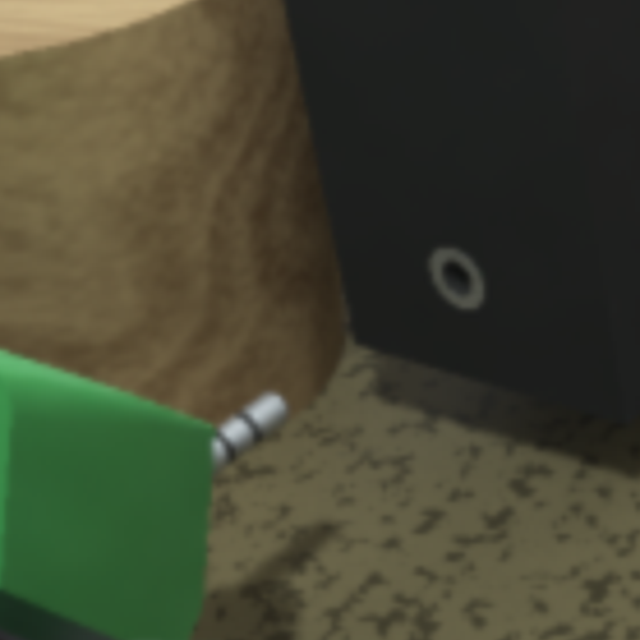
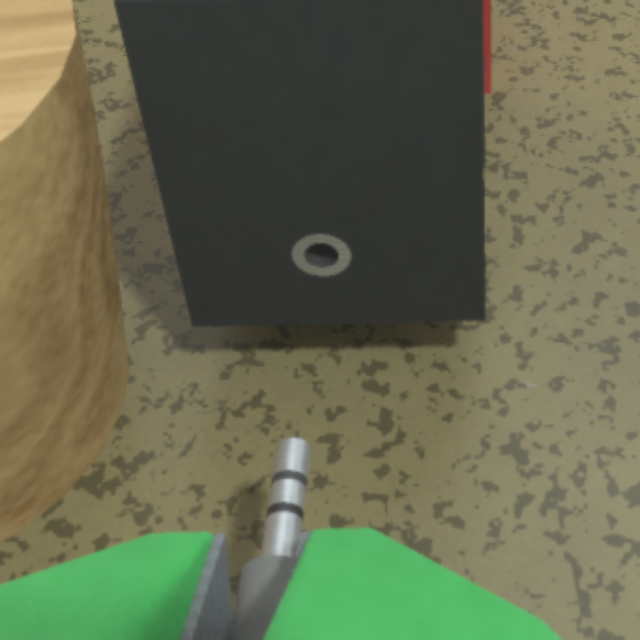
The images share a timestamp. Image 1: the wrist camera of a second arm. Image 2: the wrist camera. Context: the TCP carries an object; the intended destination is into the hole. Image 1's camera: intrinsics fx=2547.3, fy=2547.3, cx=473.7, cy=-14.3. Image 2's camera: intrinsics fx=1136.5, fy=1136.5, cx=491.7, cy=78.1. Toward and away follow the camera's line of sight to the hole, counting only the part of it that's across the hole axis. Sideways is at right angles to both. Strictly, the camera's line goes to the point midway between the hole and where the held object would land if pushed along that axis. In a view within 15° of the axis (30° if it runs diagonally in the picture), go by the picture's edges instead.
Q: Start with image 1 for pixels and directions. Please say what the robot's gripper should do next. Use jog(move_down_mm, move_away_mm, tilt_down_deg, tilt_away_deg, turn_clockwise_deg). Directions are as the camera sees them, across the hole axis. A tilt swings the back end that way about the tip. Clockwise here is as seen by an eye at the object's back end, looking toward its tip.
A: jog(0.1, -0.1, 0, 0, 0)
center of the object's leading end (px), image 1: (278, 406)
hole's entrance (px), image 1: (457, 278)
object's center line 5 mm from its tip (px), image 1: (242, 432)
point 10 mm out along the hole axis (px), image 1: (393, 324)
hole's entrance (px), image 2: (321, 255)
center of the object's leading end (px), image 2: (294, 444)
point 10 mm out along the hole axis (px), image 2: (313, 318)
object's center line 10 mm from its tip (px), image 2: (282, 534)
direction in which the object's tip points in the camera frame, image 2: [-0.02, -0.60, 0.80]
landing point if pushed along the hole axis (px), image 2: (320, 255)
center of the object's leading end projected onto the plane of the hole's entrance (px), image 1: (456, 278)
